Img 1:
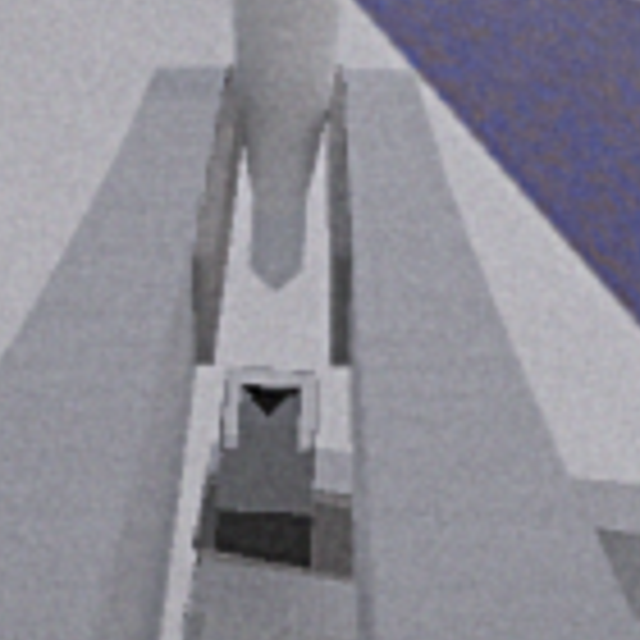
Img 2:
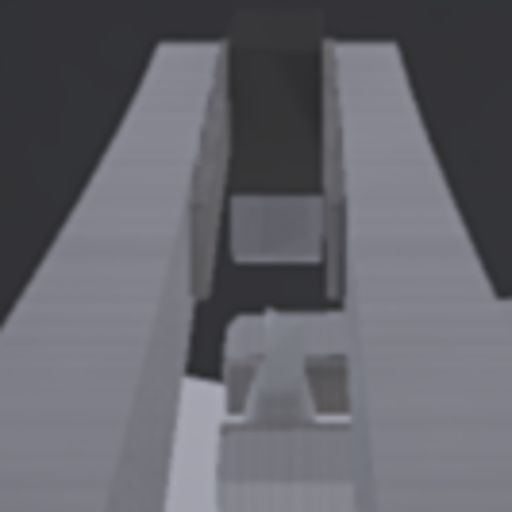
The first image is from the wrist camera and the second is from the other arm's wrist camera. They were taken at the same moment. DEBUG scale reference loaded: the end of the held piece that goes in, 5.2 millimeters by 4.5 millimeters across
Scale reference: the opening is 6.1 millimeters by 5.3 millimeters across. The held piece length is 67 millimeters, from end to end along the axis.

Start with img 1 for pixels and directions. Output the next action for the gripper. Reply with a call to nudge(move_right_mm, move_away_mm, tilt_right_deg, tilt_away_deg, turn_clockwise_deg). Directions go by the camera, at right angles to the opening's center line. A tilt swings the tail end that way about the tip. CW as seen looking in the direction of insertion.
nudge(-0.1, 0.0, 0, 0, 0)
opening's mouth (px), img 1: [270, 395]
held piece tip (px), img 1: [276, 277]
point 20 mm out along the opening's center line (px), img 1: [278, 203]
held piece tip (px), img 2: [278, 323]
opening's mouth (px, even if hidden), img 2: [278, 236]
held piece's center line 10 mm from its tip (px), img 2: [279, 389]
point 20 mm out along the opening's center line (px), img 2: [279, 373]
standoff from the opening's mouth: 0.0124 m
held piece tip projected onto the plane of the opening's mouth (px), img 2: [278, 237]
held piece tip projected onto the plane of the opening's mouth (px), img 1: [271, 395]
